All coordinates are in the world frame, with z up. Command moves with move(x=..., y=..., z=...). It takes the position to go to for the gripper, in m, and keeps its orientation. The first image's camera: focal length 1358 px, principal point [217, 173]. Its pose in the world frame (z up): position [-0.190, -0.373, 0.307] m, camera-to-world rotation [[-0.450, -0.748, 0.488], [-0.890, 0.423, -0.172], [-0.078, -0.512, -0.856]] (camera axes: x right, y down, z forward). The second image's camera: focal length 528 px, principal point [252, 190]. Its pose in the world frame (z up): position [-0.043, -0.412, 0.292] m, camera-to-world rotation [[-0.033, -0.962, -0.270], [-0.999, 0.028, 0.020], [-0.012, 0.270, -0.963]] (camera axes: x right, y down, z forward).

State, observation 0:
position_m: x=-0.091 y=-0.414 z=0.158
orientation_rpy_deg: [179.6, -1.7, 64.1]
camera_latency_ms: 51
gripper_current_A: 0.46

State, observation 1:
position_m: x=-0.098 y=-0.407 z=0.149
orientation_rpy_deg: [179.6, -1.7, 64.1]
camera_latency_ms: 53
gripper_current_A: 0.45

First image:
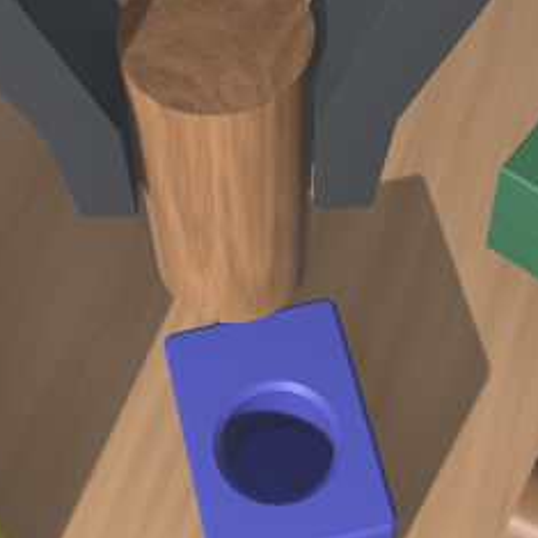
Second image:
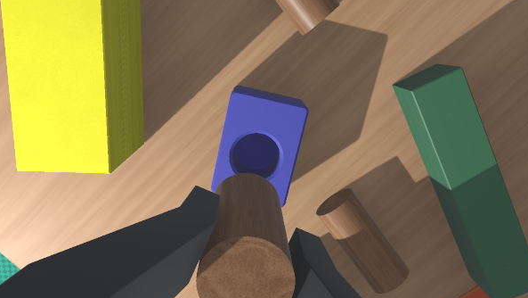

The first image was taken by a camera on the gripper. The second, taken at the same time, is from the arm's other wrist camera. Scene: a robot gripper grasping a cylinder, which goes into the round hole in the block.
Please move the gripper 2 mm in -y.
move(x=-0.098, y=-0.409, z=0.149)
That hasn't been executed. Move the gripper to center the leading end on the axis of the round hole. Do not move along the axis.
move(x=-0.100, y=-0.410, z=0.149)
